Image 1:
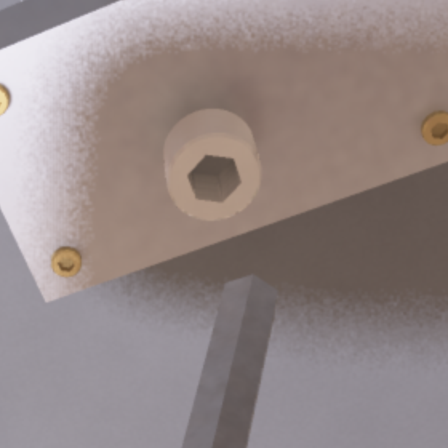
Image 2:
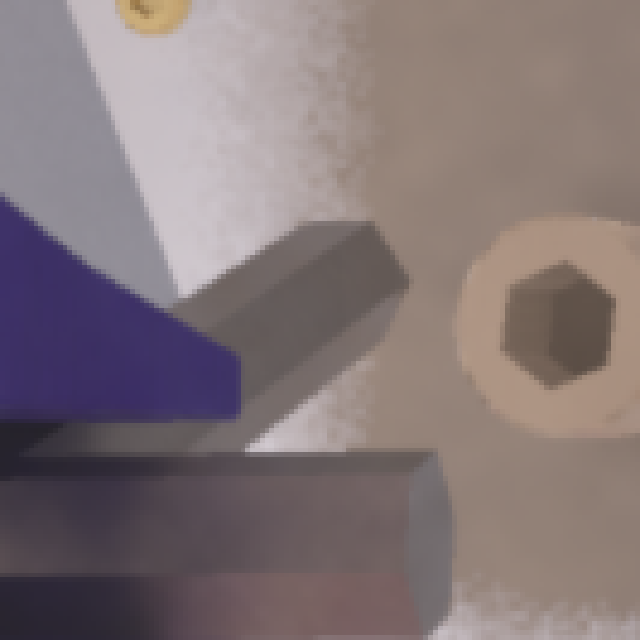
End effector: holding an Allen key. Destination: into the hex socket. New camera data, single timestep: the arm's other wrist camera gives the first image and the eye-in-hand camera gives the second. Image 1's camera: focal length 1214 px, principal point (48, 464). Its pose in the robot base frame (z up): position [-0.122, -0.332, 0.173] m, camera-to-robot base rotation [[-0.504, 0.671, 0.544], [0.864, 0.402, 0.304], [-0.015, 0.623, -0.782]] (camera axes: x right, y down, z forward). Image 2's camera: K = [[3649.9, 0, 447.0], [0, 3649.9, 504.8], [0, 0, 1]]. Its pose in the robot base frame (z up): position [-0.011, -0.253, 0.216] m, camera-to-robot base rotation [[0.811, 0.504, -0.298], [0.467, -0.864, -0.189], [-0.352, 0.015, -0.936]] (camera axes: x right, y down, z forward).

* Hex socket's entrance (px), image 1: (214, 179)
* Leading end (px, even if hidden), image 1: (250, 297)
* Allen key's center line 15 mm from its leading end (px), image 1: (230, 381)
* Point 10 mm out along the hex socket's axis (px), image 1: (221, 214)
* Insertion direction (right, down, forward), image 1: [0.01, -0.62, 0.78]
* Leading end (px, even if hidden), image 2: (345, 280)
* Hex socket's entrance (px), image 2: (558, 325)
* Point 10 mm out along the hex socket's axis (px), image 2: (496, 319)
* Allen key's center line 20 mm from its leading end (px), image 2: (215, 372)
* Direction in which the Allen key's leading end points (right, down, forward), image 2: [0.25, -0.25, 0.94]
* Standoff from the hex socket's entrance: 30.5 mm
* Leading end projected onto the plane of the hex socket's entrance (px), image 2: (553, 304)
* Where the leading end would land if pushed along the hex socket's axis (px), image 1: (223, 177)

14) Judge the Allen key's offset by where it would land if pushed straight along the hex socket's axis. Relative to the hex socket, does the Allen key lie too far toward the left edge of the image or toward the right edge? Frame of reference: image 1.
It lies too far toward the right edge.

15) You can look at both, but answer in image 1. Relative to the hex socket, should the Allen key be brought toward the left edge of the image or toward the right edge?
It should be brought toward the left edge.

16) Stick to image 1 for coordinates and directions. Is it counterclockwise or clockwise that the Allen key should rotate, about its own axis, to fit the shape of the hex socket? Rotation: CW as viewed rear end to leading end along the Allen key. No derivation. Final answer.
Counterclockwise

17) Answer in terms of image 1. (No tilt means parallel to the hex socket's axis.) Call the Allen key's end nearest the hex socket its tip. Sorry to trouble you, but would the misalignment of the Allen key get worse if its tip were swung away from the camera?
No

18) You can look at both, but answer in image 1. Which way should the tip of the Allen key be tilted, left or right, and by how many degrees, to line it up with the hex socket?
Left, 15 degrees

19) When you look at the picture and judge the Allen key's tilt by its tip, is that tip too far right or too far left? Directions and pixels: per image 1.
The tip is too far right.

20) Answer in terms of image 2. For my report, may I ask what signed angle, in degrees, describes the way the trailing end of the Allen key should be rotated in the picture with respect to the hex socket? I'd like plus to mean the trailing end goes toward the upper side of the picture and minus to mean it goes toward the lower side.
+13°

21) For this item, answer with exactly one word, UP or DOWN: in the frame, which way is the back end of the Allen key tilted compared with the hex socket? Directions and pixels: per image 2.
DOWN
